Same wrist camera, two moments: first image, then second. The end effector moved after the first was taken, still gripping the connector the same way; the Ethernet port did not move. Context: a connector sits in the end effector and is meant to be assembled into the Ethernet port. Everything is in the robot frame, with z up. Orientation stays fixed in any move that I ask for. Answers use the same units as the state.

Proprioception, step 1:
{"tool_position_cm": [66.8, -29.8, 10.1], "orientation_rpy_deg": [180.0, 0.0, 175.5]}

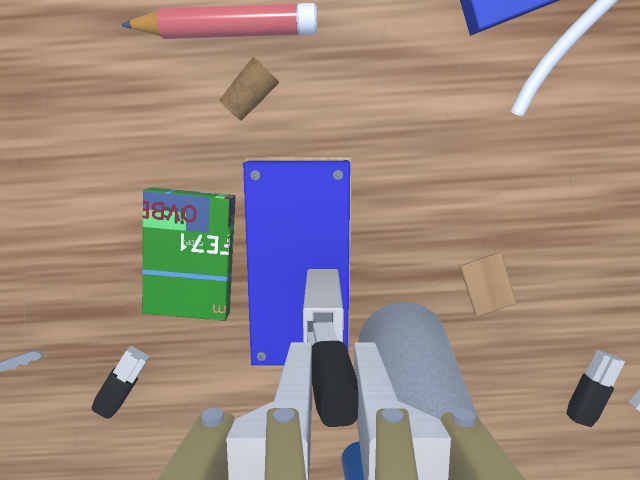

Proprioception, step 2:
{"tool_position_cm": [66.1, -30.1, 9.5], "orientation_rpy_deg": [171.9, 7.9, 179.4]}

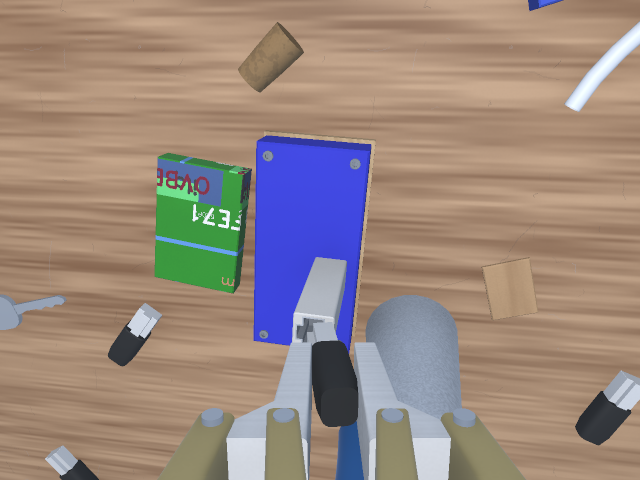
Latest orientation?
[171.9, 7.9, 179.4]
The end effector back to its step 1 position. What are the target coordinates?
[66.8, -29.8, 10.1]
